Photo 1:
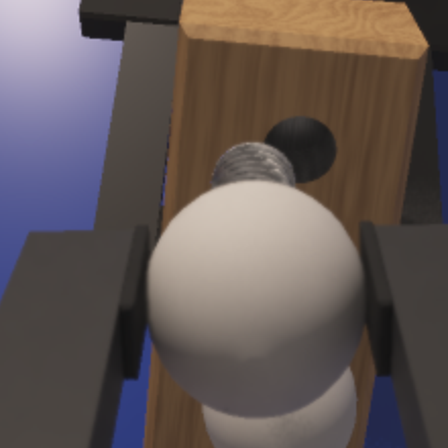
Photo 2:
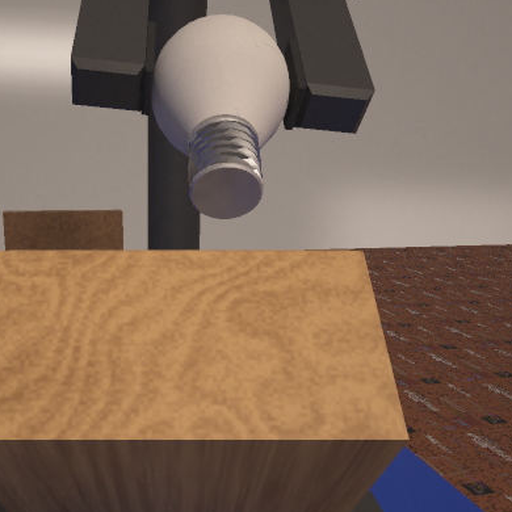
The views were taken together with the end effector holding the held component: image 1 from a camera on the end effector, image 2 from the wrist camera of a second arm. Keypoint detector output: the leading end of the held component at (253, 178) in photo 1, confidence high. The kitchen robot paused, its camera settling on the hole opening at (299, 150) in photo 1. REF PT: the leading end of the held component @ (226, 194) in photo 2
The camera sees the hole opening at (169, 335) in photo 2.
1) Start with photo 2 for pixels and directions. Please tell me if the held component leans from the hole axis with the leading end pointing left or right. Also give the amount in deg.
0°
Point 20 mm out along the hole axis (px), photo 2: (170, 232)
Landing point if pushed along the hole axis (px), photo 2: (234, 310)

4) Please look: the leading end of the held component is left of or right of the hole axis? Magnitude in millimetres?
9 mm right

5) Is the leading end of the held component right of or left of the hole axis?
Right
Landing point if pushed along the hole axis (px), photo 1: (251, 111)
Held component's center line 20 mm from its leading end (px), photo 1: (254, 259)
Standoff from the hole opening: 22 mm

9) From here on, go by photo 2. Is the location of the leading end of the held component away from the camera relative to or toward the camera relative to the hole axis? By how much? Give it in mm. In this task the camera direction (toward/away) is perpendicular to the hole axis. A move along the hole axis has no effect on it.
6 mm toward
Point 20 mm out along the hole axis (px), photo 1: (307, 213)
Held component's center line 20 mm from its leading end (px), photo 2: (221, 115)

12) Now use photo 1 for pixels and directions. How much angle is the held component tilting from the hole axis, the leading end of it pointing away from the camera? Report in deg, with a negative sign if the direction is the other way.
0
